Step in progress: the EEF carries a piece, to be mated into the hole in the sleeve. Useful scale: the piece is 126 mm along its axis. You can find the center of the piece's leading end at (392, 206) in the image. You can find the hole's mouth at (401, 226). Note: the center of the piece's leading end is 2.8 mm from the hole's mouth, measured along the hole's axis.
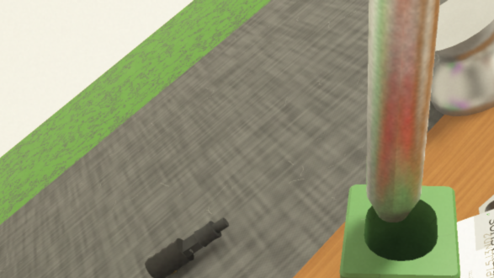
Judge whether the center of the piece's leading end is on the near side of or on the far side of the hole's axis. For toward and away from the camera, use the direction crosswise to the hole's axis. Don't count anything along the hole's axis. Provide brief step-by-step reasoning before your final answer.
Leading end at (392, 206), hole at (401, 226)
Gap along the axis ≈ 2.8 mm
Pushed straight in, it lands at (392, 221)
Its miss has a component of 4.5 px to the far side
Scale that way ≈ 5.05 px/mm
Offset = 4.5 / 5.05 = 0.9 mm
Final answer: far side
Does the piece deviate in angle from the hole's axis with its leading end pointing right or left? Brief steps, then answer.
Leading end at (392, 206)
20 mm back along its center line: (400, 71)
If it were straight, that would be at (394, 65)
The difference has a component of 6.2 px right
At about 9.27 px/mm, that's 6.2 / 9.27 = 0.7 mm
Its rear end leans asin(0.7 / 20) = 2° that way, so its leading end points left
Final answer: left
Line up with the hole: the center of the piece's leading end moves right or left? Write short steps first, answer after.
Leading end at (392, 206), hole at (401, 226)
Gap along the axis ≈ 2.8 mm
Pushed straight in, it lands at (392, 221)
Its miss has a component of 8.7 px left
Scale that way ≈ 7.54 px/mm
Offset = 8.7 / 7.54 = 1.2 mm
Final answer: right
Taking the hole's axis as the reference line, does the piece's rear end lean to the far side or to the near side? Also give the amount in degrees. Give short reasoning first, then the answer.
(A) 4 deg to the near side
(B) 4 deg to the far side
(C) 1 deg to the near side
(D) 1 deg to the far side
If it were straight, the piece would be seen about 50° from end-on
It's seen about 46° from end-on
Its rear end leans 50 - 46 = 4° to the near side, so its leading end points to the far side
Final answer: A
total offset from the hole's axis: 1.5 mm
